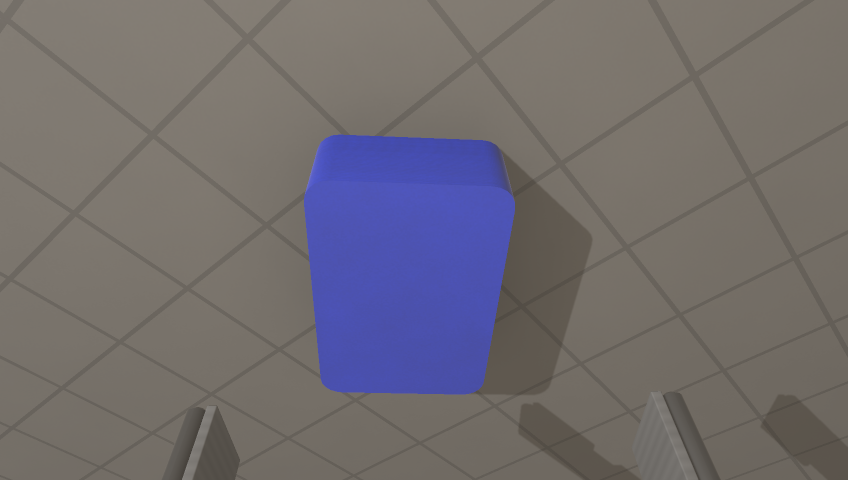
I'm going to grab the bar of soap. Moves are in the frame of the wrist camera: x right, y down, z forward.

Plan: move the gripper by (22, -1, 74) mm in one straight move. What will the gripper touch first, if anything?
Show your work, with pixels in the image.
Path of the gripper's tip: (434, 426) to (488, 356)
Height above the table: 79 mm to 20 mm
After 68 mm, a finger hits the bar of soap at (341, 346).
Answer: The bar of soap
